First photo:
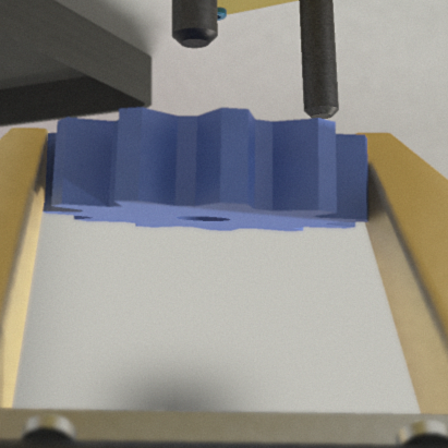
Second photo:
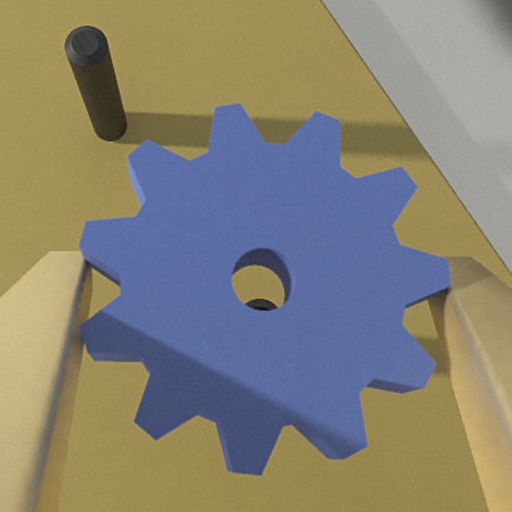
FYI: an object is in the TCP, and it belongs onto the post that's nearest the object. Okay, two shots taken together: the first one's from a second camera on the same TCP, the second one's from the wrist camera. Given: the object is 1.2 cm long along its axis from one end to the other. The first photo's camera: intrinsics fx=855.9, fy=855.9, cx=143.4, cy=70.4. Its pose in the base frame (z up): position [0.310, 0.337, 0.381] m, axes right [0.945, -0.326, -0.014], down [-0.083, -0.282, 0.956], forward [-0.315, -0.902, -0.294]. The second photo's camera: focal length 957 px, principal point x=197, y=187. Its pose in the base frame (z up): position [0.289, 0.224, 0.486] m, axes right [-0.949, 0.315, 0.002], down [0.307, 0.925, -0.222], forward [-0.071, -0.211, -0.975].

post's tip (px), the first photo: x=194, y=43
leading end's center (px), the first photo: x=205, y=139
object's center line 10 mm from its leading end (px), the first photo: x=203, y=205
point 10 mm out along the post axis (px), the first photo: x=195, y=105
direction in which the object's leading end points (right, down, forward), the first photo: [0.04, -0.97, 0.25]
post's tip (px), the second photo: x=260, y=320
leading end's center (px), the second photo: x=255, y=294
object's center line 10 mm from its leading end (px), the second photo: x=262, y=281
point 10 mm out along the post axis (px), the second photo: x=265, y=314
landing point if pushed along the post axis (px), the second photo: x=249, y=304
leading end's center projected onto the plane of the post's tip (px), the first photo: x=204, y=48
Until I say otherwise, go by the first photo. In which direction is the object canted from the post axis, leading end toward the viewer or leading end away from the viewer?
toward
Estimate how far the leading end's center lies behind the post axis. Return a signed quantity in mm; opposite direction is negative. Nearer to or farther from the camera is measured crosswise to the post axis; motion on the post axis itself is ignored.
2.5
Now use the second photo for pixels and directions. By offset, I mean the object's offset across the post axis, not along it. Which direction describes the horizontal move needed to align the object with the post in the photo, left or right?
Right
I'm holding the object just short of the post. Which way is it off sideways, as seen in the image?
Left.
